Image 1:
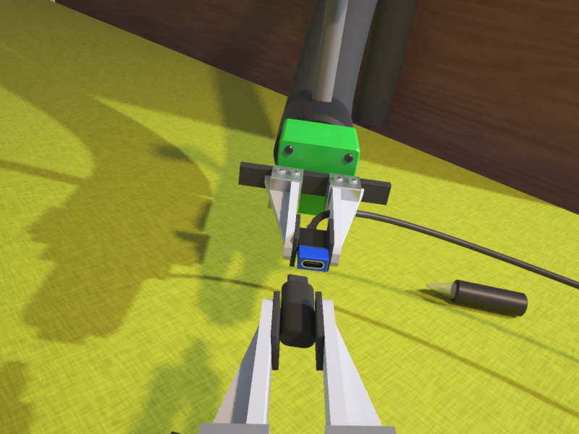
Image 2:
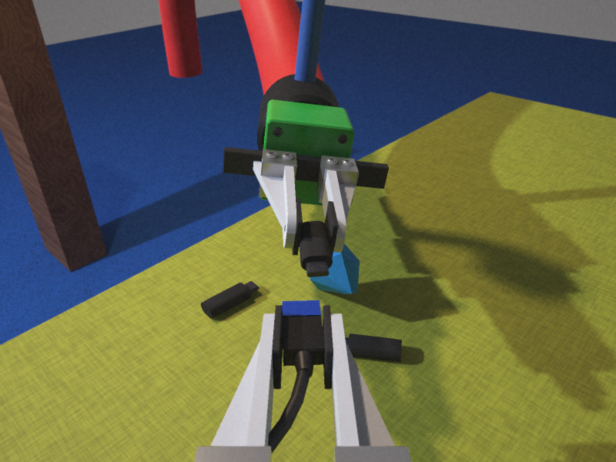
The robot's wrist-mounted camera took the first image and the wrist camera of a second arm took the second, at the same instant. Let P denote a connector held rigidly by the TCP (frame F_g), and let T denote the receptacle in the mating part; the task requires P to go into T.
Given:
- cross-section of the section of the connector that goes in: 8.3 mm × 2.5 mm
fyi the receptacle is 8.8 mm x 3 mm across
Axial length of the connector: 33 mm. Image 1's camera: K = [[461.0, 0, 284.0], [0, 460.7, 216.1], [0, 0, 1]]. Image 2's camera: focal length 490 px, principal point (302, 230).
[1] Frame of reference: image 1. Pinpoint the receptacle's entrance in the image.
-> (312, 264)
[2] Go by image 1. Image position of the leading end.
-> (297, 277)
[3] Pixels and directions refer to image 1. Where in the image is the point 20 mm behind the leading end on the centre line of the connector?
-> (297, 311)
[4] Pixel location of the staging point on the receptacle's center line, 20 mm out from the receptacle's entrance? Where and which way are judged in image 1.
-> (314, 294)
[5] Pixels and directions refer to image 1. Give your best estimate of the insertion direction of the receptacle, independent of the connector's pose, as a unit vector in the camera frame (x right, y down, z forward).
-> [0.03, -0.50, 0.86]
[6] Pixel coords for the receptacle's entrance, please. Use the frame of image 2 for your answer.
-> (300, 307)
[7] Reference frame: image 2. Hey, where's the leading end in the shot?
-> (318, 274)
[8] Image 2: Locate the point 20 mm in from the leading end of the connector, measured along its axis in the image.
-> (314, 245)
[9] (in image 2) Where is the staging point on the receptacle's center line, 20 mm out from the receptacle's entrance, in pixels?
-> (298, 274)
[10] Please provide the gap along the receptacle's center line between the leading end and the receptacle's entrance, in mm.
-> 14.7
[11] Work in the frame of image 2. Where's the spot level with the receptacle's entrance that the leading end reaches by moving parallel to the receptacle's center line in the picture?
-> (321, 299)
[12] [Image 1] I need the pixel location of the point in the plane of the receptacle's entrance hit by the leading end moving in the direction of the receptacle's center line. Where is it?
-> (297, 256)
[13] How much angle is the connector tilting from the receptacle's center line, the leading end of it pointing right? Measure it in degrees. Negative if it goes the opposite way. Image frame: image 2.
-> 0
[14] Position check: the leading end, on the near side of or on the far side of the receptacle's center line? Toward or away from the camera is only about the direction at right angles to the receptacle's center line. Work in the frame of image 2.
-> Near side
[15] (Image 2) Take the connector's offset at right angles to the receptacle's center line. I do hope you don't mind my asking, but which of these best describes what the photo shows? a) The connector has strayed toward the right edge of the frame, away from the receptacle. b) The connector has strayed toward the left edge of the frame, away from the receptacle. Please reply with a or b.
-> a
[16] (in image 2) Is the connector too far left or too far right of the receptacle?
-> right
